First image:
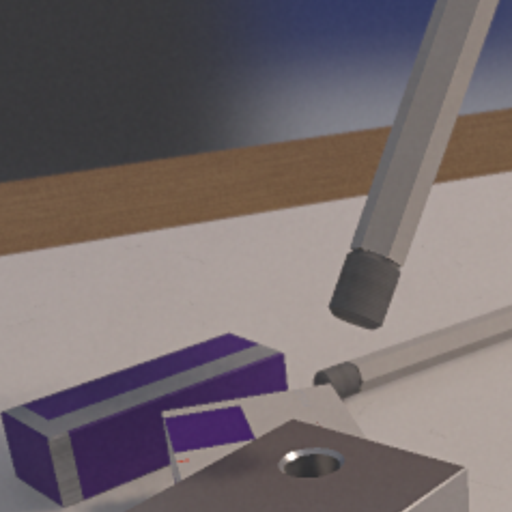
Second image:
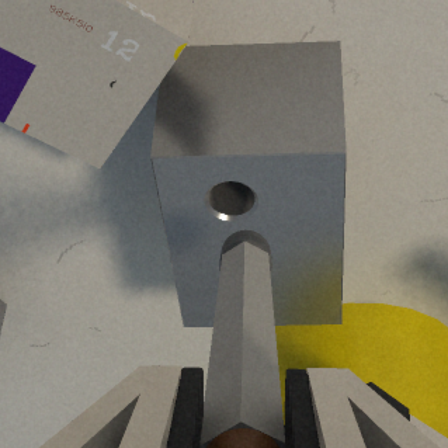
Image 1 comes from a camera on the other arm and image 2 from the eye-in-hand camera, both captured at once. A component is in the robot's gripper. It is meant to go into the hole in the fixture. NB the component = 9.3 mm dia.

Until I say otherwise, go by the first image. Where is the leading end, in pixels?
(353,322)
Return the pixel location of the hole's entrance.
(311,462)
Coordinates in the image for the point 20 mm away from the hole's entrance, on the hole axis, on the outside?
(300,351)
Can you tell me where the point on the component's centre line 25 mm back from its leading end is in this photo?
(406,173)
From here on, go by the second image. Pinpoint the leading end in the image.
(246,253)
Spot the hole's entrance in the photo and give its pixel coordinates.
(231,201)
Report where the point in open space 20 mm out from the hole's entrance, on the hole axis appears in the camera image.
(227,273)
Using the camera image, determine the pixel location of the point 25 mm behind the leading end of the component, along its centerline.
(245,287)
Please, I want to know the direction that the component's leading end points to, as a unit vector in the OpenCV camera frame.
[-0.02, -0.34, 0.94]
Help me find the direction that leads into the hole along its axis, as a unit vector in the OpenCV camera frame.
[0.01, -0.82, 0.58]
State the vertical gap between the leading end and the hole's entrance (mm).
22.8
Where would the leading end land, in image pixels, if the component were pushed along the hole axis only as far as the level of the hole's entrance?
(249,169)
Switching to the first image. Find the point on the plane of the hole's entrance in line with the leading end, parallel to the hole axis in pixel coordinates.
(362,448)
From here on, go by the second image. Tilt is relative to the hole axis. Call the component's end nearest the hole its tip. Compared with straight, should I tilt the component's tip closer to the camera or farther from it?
Closer to the camera.
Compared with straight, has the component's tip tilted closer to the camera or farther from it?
Farther from the camera.
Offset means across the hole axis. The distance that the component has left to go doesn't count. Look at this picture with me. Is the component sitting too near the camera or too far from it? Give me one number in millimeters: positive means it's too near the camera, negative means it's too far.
+8.9 mm
